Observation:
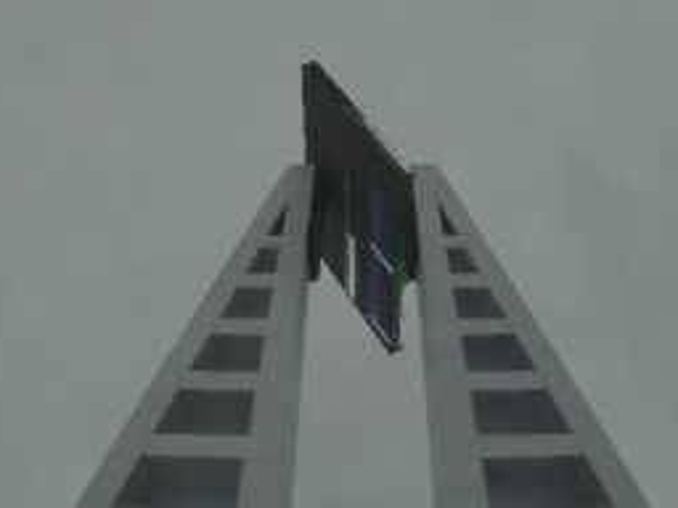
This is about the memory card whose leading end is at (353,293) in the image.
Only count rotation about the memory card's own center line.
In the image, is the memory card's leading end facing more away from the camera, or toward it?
away

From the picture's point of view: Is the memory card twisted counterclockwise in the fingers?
yes
